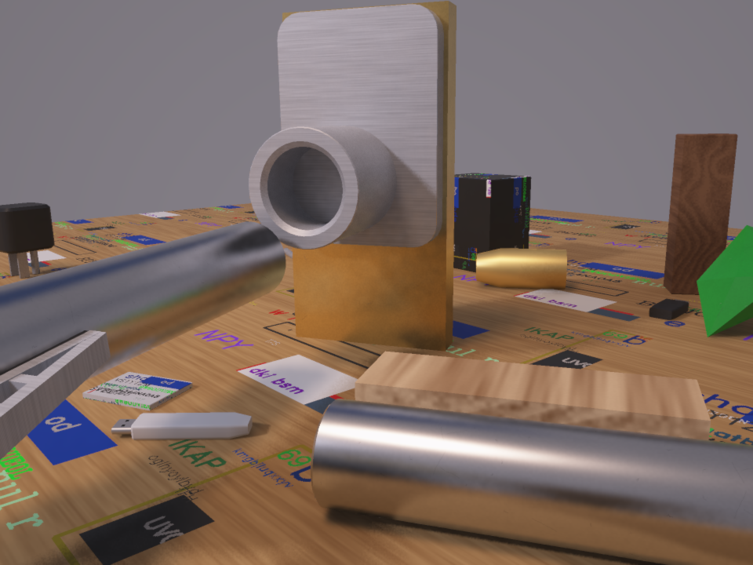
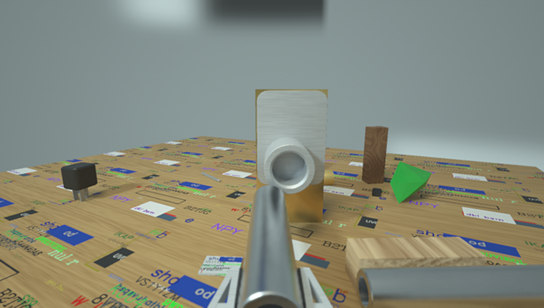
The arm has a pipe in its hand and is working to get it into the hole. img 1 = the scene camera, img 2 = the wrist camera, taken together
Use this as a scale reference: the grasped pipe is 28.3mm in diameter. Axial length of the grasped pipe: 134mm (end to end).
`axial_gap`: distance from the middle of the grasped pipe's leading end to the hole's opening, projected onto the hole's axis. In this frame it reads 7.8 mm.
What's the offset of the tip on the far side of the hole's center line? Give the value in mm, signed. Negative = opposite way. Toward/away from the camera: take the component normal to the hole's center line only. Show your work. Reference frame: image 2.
Image 2: tip at (269, 200), hole at (289, 169)
Image 1: tip at (251, 259), hole at (301, 189)
Let g be the gap along the axis, d the offset away from image 2's camera, and s the offset to the right in image 2
s ≈ -21.0 mm
In image 2 it looks 21.0 mm out along the axis: 0.27 g + 0.95 d + 0.15 s = 21.0
In image 1 it looks 23.9 mm out along the axis: 0.45 g + 0.07 d - 0.89 s = 23.9
Solving: g = 8.0 mm, d = 23.2 mm
=> 23.2

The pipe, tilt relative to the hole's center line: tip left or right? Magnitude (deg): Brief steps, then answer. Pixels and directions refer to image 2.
Tip at (269, 200)
50 mm back along its center line: (269, 227)
If it were straight, that would be at (269, 227)
The difference has a component of 0.1 px right
At about 1.44 px/mm, that's 0.1 / 1.44 = 0.1 mm
Its back end leans asin(0.1 / 50) = 0° that way
=> 0°

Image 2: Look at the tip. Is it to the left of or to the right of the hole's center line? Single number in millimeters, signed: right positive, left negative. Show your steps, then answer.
Tip at (269, 200), hole at (289, 169)
Gap along the axis ≈ 7.8 mm
Pushed straight in, it lands at (269, 197)
Its miss has a component of 23.7 px left
Scale that way ≈ 1.13 px/mm
Offset = 23.7 / 1.13 = 21.0 mm
=> -21.0
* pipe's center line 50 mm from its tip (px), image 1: (170, 289)
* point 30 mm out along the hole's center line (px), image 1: (261, 197)
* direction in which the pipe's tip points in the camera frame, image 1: [0.33, -0.22, 0.92]
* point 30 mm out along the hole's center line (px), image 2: (292, 180)
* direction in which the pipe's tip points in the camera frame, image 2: [0.00, -0.21, 0.98]
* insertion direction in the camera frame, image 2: [0.00, -0.21, 0.98]
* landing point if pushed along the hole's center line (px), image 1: (262, 255)
